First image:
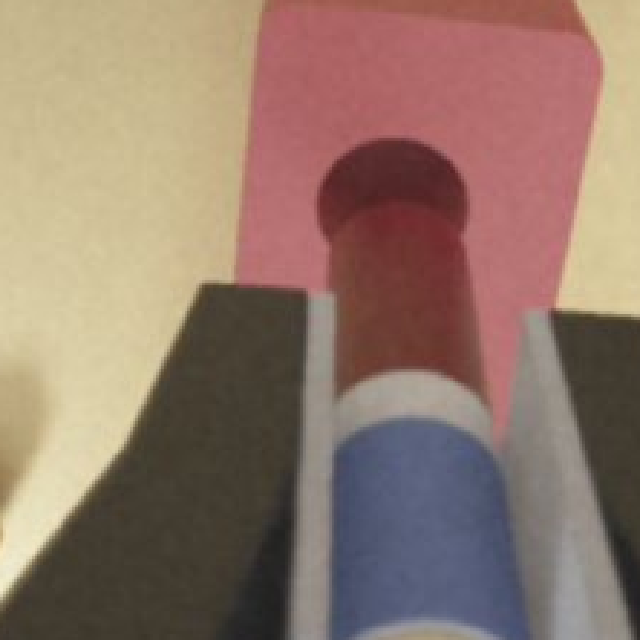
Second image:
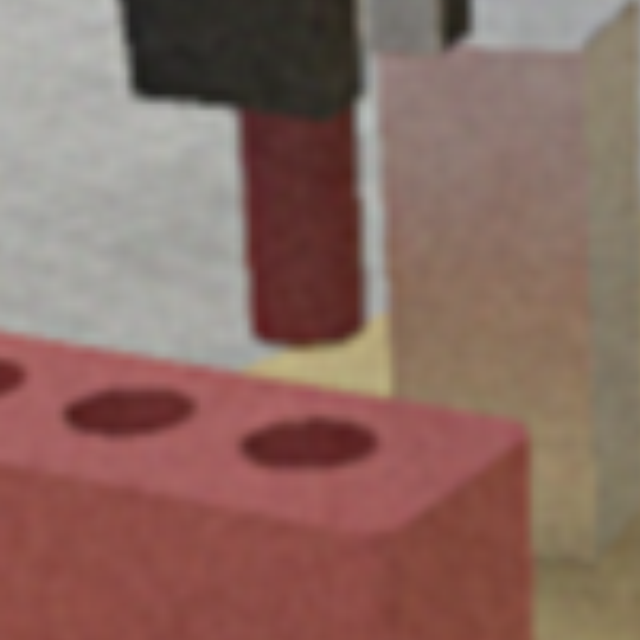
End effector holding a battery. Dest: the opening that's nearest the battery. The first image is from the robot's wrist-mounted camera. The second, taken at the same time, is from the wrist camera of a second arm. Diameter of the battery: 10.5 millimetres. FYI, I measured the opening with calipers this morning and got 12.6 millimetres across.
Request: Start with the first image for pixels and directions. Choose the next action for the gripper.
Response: It's lined up and straight, so guide it straight in.
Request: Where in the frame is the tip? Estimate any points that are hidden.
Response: (397, 263)
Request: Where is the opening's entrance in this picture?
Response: (392, 208)
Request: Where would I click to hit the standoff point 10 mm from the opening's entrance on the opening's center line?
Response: (396, 265)
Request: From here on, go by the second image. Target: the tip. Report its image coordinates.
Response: (309, 331)
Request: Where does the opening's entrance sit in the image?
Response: (309, 444)
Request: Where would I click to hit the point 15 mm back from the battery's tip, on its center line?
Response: (299, 167)
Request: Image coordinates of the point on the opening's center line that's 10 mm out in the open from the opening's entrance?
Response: (303, 338)
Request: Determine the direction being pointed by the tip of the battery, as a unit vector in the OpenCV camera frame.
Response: [0.09, 0.91, 0.41]
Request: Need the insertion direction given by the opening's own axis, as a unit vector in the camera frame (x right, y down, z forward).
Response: [0.09, 0.91, 0.41]
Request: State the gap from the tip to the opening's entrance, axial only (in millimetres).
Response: 10.7 mm
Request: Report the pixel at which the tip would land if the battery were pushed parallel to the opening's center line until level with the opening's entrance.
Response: (315, 445)
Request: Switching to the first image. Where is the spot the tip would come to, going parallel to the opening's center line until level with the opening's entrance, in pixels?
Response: (393, 201)
